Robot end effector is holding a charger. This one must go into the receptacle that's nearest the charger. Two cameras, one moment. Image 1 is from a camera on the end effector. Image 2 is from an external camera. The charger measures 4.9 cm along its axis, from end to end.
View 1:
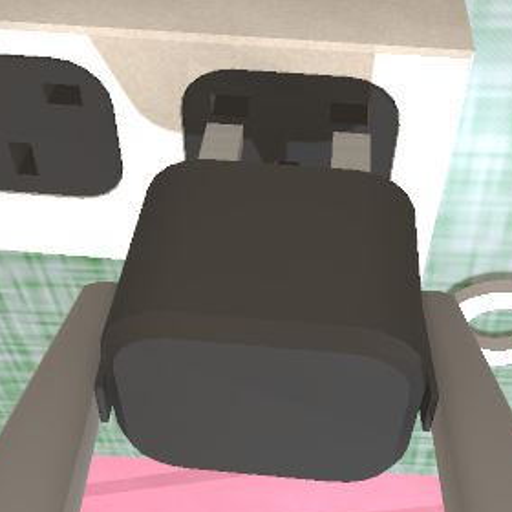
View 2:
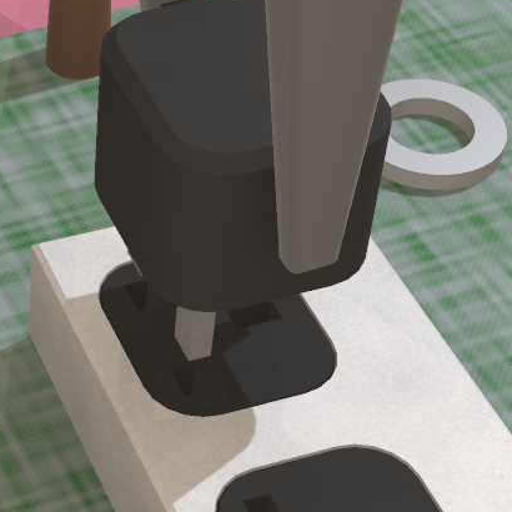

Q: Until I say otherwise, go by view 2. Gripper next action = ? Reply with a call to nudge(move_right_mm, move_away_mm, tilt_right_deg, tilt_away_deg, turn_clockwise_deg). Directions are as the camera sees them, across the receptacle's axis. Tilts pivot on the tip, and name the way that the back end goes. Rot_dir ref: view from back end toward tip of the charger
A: nudge(0.2, -0.2, 0, 0, 0)
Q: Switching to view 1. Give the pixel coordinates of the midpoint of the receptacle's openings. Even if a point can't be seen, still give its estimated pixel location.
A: [287, 149]
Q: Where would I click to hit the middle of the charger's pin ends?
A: [286, 175]
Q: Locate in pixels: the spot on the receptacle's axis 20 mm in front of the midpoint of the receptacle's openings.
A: [279, 224]
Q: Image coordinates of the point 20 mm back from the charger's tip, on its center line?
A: [277, 257]
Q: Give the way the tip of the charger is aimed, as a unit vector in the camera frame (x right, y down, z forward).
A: [0.09, -0.66, 0.74]
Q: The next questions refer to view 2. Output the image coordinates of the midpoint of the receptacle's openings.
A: [215, 324]
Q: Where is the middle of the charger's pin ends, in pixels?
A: [218, 292]
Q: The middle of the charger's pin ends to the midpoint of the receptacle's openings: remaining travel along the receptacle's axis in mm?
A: 7 mm
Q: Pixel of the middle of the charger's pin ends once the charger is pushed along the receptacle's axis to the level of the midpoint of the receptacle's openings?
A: [214, 323]
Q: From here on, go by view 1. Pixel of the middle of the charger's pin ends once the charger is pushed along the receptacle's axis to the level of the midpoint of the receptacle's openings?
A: [289, 149]
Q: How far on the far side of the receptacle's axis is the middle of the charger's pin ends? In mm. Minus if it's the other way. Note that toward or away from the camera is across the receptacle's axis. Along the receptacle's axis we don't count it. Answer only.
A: 0
